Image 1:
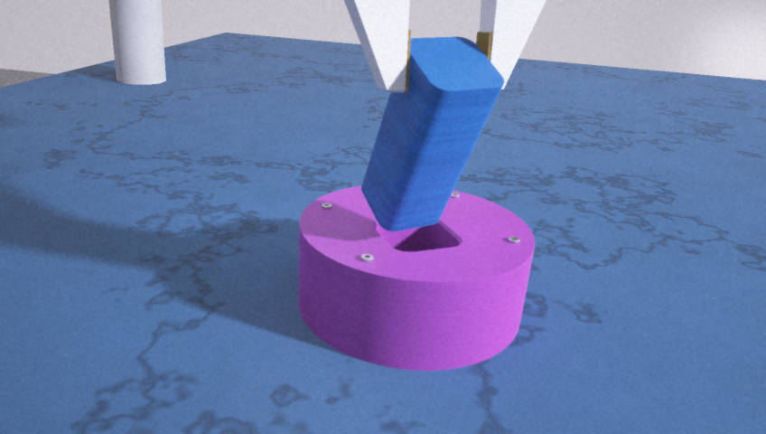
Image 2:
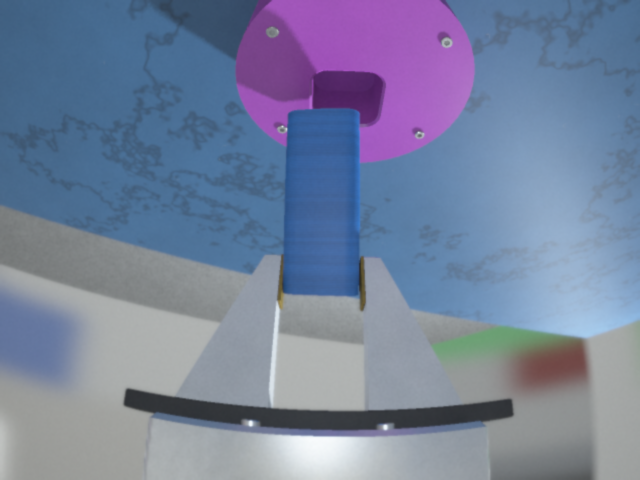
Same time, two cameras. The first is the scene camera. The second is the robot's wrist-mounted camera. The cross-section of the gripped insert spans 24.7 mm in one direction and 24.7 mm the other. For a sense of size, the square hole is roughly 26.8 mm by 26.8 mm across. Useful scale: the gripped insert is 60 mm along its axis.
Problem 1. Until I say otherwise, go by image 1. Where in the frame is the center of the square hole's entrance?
(417, 232)
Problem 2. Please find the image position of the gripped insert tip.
(400, 202)
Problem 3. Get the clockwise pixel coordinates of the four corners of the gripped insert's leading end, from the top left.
(357, 182), (415, 173), (444, 222), (383, 234)
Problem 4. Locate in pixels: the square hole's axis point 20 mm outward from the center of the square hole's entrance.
(422, 182)
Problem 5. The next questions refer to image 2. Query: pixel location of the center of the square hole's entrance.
(346, 100)
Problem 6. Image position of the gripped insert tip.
(325, 121)
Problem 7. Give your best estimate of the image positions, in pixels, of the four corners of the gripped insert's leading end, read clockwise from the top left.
(285, 110), (359, 108), (359, 132), (297, 133)
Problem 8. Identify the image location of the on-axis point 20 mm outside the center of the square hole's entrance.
(347, 135)
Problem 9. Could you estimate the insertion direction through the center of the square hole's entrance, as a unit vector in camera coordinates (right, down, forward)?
[0.03, -0.88, 0.47]
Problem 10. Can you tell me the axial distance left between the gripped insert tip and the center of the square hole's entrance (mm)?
13.0
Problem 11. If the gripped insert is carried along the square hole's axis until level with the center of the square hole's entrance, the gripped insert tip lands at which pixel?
(325, 99)
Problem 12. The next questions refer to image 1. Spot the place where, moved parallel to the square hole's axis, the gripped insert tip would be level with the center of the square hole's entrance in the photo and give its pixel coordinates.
(397, 234)
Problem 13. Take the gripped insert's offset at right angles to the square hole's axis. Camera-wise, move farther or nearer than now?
Farther
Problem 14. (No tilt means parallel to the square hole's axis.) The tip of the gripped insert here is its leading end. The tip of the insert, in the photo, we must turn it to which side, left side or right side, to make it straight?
right
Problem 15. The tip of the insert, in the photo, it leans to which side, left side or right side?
left
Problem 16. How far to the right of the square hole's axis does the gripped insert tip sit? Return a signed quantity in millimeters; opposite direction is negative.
-7.1
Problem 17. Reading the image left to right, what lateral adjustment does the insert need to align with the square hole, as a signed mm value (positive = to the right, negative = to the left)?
+7.1 mm
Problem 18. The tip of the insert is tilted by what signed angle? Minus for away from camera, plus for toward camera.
-24°
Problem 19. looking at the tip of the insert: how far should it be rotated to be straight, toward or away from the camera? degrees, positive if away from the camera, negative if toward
-24°
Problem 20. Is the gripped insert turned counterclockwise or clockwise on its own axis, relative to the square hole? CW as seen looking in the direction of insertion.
counterclockwise
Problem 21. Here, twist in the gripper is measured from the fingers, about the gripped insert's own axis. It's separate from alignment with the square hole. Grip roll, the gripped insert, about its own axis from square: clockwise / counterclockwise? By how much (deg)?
6° counterclockwise
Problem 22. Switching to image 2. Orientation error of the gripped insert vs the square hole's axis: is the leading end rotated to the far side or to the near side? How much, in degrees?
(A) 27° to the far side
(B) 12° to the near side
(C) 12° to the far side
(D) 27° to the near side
D
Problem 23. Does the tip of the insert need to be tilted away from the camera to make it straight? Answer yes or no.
yes
